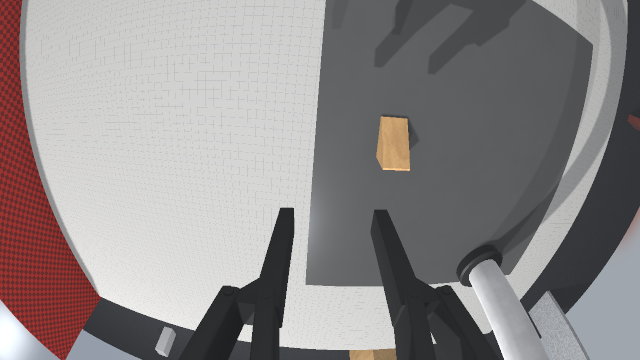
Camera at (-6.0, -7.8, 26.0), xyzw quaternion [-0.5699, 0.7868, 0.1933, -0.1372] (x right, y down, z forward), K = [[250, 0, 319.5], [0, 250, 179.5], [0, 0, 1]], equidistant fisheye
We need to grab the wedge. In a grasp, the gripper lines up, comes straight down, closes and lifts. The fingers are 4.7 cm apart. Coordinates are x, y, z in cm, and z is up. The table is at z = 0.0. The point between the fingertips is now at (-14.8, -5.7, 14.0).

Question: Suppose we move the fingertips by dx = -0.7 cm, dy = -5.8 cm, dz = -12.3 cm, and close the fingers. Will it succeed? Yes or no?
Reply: No

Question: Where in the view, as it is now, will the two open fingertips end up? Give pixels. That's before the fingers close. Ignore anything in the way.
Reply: (360, 137) and (404, 140)
